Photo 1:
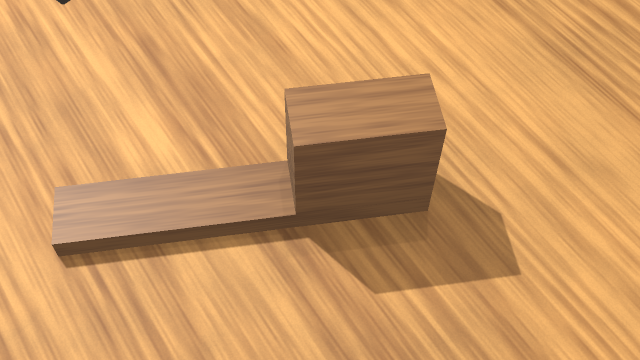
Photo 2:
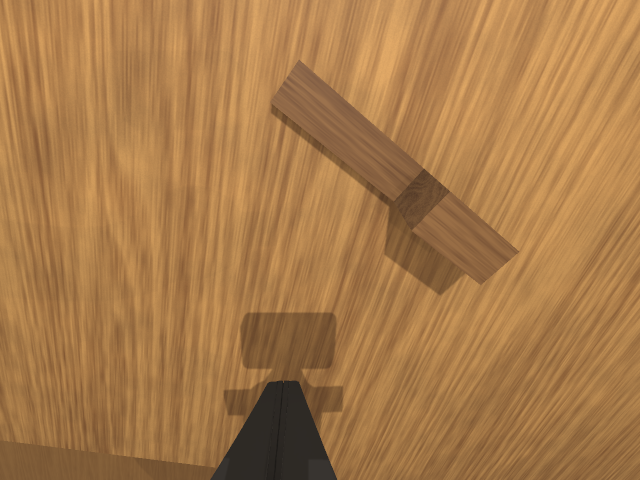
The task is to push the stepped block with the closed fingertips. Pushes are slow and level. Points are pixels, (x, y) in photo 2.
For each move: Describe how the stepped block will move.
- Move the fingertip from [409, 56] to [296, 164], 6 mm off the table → It slides, and turns counterclockwise by about 30° (seen from above).
